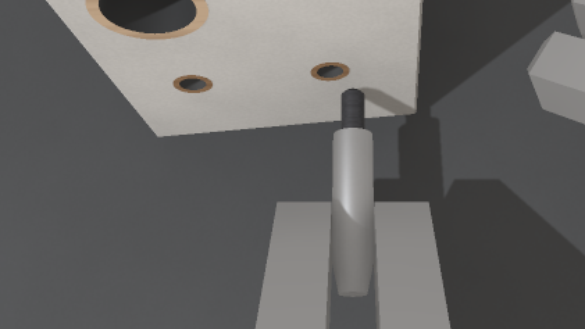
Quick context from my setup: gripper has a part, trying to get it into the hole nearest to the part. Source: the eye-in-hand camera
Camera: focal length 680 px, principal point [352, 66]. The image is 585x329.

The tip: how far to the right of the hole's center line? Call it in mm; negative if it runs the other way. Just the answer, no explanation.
4.9

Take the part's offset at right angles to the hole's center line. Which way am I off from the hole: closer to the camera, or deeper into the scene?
Deeper into the scene.

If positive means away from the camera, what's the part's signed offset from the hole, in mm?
+7.3 mm

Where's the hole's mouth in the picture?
[330, 71]

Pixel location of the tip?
[352, 92]

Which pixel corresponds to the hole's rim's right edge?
[343, 70]

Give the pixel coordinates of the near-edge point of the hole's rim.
[329, 65]

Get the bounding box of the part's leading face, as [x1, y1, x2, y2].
[344, 88, 361, 95]

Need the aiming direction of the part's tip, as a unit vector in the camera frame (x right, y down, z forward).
[0.00, -0.88, 0.47]

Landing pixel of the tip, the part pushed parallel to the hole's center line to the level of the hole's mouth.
[352, 84]
